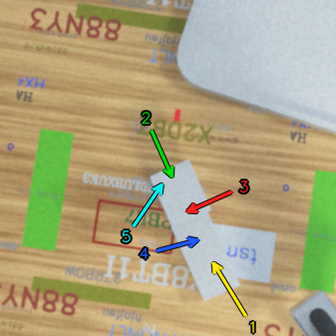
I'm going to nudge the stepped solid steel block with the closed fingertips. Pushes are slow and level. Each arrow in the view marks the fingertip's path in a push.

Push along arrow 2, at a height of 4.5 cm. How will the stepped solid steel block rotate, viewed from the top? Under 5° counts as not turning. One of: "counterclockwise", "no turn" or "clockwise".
no turn
